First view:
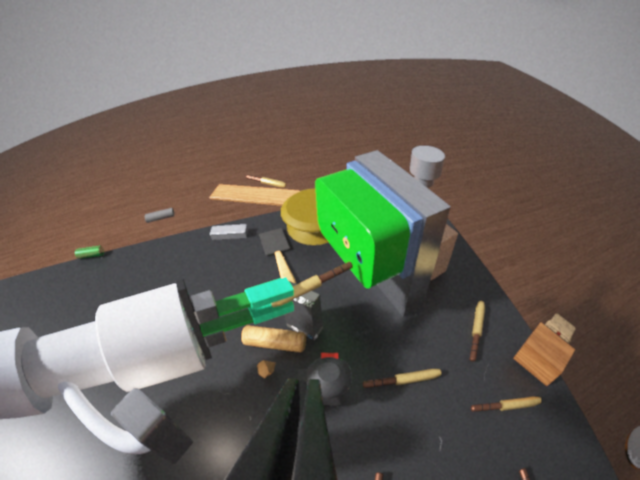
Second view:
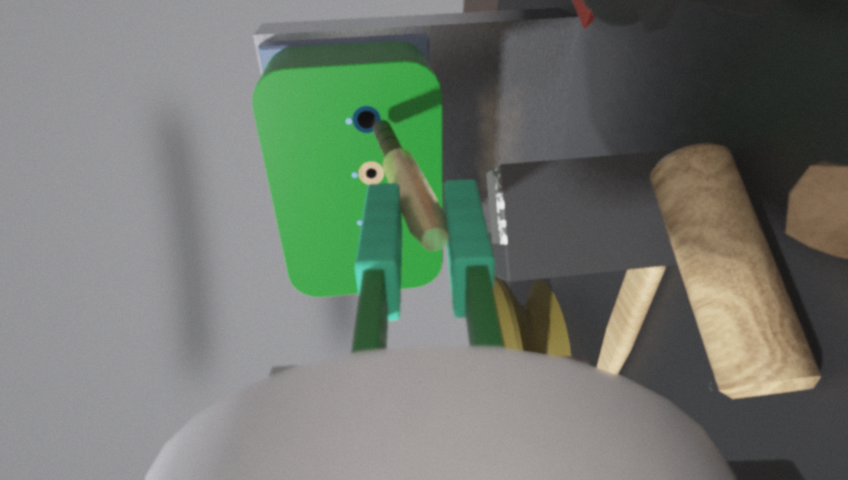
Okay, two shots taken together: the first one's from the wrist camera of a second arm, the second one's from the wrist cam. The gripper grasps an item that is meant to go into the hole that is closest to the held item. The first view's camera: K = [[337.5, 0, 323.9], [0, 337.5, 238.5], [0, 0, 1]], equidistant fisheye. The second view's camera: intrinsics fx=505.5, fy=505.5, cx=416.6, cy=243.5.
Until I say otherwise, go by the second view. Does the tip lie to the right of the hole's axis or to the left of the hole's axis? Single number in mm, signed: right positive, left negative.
4.7
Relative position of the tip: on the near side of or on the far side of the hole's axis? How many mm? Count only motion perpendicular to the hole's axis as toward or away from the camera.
1.3 mm to the far side
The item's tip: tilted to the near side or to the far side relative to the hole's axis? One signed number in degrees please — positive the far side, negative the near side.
-1
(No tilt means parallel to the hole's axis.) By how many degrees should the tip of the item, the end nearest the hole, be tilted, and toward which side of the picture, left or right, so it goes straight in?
6° to the right
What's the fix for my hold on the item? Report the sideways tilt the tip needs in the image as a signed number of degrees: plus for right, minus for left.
6°
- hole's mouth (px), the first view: (359, 258)
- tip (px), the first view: (351, 264)
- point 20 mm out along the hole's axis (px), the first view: (337, 267)
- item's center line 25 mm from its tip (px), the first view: (324, 277)
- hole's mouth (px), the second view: (366, 119)
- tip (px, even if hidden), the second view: (381, 127)
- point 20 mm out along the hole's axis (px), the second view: (369, 140)
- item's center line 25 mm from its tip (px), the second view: (395, 157)
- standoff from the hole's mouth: 6.3 mm
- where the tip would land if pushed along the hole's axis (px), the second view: (380, 121)
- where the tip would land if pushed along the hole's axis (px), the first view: (358, 261)
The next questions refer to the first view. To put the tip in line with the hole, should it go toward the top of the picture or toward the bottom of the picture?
up
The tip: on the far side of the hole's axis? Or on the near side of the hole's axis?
far side
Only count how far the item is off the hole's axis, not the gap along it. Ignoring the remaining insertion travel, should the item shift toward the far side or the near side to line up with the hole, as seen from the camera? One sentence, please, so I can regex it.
It should shift toward the near side.
